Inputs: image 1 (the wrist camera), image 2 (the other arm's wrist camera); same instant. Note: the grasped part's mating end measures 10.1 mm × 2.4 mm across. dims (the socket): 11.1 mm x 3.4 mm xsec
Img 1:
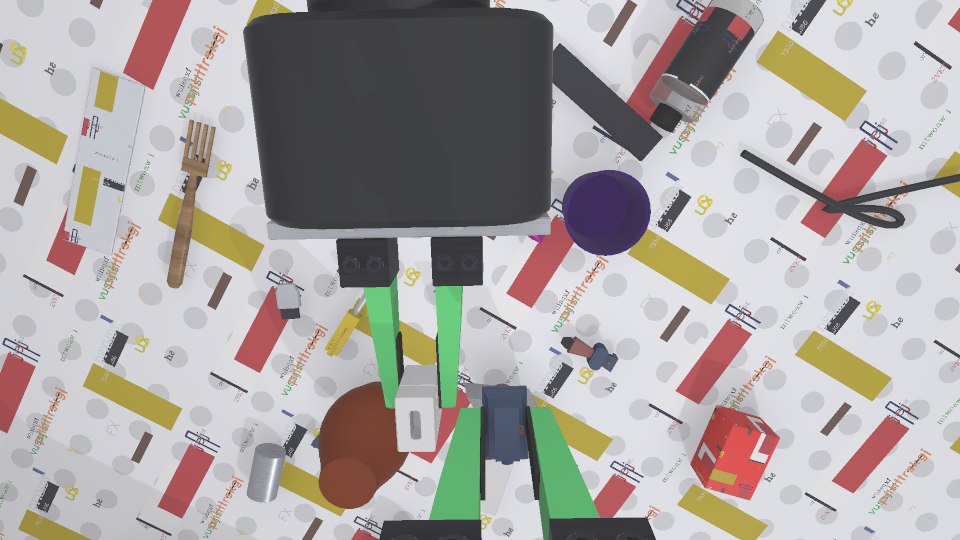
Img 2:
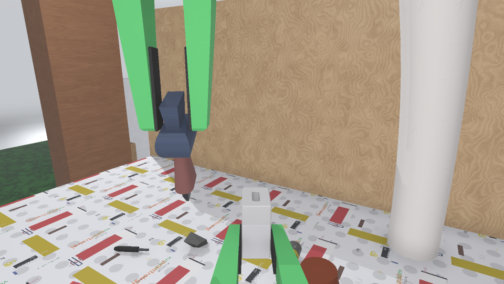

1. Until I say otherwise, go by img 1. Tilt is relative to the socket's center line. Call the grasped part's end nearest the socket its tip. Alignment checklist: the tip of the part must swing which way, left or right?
left

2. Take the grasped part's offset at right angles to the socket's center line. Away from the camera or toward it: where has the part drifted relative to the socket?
Toward it

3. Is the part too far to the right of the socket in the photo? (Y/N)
Y

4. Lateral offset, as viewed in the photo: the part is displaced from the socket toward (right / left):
Right

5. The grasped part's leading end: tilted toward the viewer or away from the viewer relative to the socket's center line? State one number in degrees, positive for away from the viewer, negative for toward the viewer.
+19

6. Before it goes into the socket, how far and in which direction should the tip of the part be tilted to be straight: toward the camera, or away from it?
19° toward the camera
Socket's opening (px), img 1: (415, 425)
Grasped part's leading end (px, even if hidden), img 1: (501, 402)
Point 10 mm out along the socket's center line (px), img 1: (411, 442)
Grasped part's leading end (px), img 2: (188, 196)
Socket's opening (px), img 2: (256, 195)
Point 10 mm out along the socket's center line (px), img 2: (256, 176)
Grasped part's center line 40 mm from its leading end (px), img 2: (174, 115)
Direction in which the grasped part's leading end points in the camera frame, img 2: [0.00, 0.84, 0.55]
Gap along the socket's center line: 4.7 mm
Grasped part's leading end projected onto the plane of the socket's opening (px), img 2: (189, 206)
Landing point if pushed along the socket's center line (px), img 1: (501, 395)

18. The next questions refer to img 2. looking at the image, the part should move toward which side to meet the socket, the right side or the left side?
the right side

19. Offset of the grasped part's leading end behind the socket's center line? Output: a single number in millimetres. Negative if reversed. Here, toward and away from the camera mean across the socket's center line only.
-8.4

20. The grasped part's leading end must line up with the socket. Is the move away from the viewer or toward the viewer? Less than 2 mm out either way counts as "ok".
Away
